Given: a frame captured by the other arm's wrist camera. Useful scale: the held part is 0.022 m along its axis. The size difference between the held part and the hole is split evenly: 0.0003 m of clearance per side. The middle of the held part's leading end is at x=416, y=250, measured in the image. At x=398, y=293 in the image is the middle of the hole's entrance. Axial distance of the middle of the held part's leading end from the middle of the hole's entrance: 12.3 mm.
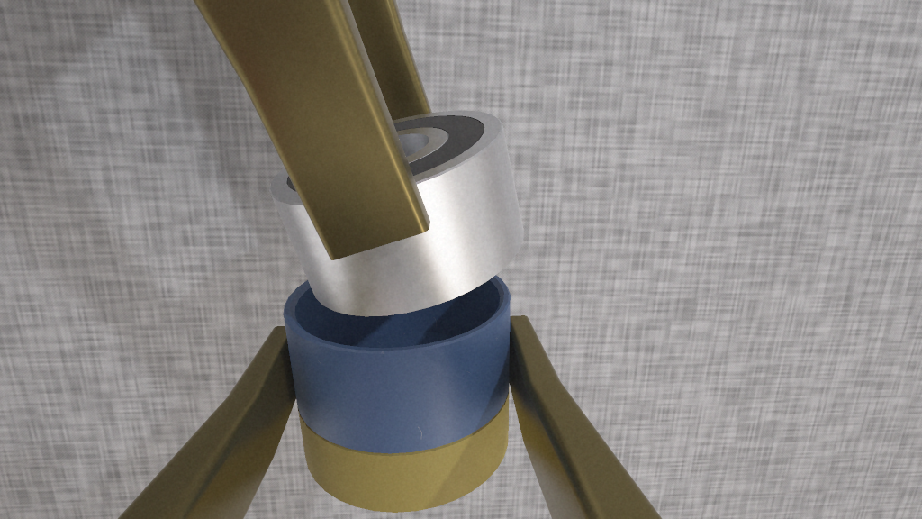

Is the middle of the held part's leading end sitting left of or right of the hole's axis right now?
Right
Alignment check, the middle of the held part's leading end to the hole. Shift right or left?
Left
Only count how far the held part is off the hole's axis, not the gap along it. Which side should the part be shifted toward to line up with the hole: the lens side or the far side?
the far side
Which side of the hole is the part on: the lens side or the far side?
the lens side
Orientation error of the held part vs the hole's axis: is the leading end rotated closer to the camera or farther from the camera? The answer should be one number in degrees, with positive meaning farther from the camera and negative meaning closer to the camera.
6
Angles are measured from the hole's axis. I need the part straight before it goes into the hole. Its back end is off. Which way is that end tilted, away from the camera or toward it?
Toward the camera.
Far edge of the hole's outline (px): x=398, y=258
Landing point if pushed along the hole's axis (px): x=419, y=304
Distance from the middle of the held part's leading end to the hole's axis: 7.5 mm
